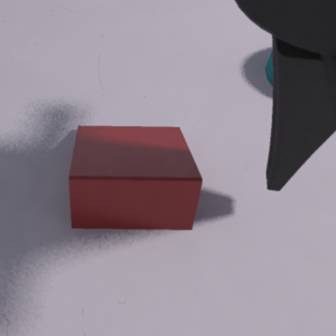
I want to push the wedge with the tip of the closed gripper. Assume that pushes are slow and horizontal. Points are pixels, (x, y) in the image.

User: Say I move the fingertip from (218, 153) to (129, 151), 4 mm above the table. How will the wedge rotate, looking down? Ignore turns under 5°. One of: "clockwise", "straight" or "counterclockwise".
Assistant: counterclockwise
